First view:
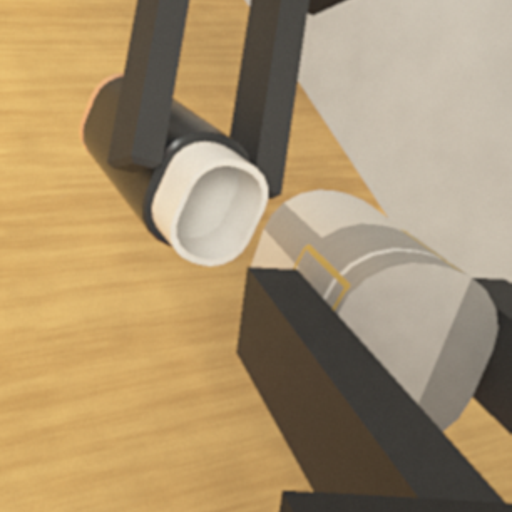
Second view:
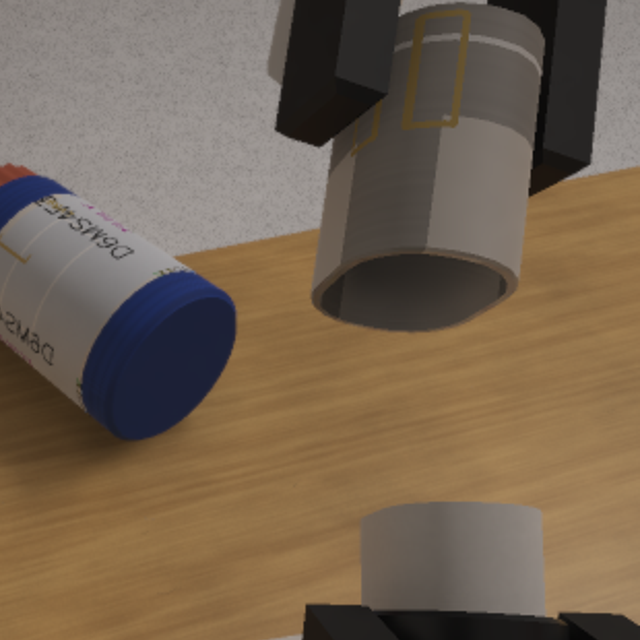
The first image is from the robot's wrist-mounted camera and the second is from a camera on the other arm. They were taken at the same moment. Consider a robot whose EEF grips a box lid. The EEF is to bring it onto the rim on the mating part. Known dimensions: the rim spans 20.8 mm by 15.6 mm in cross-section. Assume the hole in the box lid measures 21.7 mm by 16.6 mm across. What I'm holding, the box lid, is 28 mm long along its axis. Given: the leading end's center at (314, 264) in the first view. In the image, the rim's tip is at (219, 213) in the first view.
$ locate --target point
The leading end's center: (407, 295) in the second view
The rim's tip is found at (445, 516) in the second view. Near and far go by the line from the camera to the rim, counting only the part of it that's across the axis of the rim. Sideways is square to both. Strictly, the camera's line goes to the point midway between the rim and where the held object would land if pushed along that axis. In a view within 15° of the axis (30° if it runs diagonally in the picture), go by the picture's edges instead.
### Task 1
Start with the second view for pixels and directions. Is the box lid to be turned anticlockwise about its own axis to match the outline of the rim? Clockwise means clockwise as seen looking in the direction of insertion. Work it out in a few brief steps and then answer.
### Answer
Across its leading end, its midline runs from (326, 279) to (488, 312)
Matched to the rim, that would run from (323, 283) to (493, 308)
So it's rolled about 7° anticlockwise
Answer: No
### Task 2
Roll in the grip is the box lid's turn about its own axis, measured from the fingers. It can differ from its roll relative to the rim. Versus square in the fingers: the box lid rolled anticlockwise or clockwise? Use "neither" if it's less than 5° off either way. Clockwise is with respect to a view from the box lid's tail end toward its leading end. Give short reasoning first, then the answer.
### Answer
Across its leading end, its midline runs from (326, 279) to (488, 312)
Square in the fingers, that would run from (334, 273) to (478, 317)
So it's rolled about 11° clockwise
Answer: Clockwise
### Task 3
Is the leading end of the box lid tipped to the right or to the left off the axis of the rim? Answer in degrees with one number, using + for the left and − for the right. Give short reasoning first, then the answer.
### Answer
Leading end at (407, 295)
20 mm back along its center line: (428, 133)
If it were straight, that would be at (405, 131)
The difference has a component of 23.6 px to the right
At about 9.62 px/mm, that's 23.6 / 9.62 = 2.5 mm
Its tail end leans asin(2.5 / 20) = 7° that way, so its leading end points to the left
Answer: 7
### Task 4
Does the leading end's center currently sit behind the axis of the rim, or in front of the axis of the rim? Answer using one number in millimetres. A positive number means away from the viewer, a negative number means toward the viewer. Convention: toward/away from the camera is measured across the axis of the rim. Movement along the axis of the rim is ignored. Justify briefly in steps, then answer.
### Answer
The second view: leading end at (407, 295), rim at (445, 516)
The first view: leading end at (314, 264), rim at (219, 213)
Let g be the gap along the axis, d the offset away from the second view's camera, and s the offset to the right in the second view
s ≈ -3.4 mm
In the second view it looks 24.7 mm out along the axis: 0.99 g - 0.14 d = 24.7
In the first view it looks -4.5 mm across the axis (down is positive): 1.0 d + 0.06 s = -4.5
Solving: g = 24.3 mm, d = -4.3 mm
Answer: -4.3
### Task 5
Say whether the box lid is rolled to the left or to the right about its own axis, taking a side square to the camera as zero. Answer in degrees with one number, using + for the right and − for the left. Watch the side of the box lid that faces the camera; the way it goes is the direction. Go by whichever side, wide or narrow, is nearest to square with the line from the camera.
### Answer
23
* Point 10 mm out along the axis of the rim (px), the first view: (241, 234)
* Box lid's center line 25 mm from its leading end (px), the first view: (392, 345)
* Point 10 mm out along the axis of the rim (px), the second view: (443, 428)
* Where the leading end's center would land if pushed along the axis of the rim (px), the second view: (410, 510)
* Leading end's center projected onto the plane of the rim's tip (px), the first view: (248, 207)
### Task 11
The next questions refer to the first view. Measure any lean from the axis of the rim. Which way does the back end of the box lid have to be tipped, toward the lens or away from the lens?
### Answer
Away from the lens
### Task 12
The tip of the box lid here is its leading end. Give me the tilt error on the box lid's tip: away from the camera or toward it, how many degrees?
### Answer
Away from the camera, 7°
